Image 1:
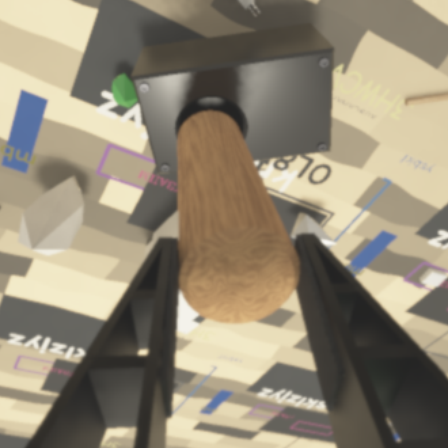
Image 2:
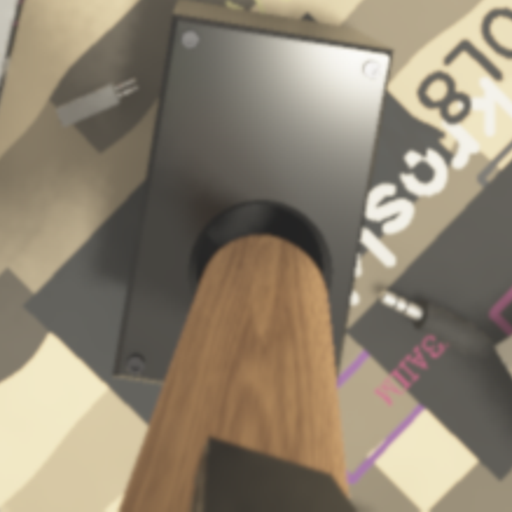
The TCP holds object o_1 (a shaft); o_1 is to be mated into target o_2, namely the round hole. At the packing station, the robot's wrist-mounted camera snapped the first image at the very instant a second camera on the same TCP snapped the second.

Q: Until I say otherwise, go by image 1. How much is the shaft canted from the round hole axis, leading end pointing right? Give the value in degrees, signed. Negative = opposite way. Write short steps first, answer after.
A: Leading end at (209, 139)
50 mm back along its center line: (221, 192)
If it were straight, that would be at (211, 212)
The difference has a component of 10.0 px right
At about 2.75 px/mm, that's 10.0 / 2.75 = 3.6 mm
Its tail end leans asin(3.6 / 50) = 4° that way, so its leading end points left
So: -4
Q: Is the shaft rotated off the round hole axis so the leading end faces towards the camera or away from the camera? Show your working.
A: If it were straight, the shaft would be seen about 32° from end-on
It's seen about 23° from end-on
Its tail end leans 32 - 23 = 9° towards the camera, so its leading end points away from the camera
So: away
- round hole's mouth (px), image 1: (211, 129)
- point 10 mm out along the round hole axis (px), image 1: (212, 139)
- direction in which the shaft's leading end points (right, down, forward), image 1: [-0.11, -0.36, 0.93]
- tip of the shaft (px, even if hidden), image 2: (263, 299)
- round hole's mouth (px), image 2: (260, 272)
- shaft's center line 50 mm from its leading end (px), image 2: (247, 432)
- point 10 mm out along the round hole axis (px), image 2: (264, 293)
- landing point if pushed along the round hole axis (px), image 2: (259, 277)
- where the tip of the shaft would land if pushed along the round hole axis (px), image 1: (208, 129)
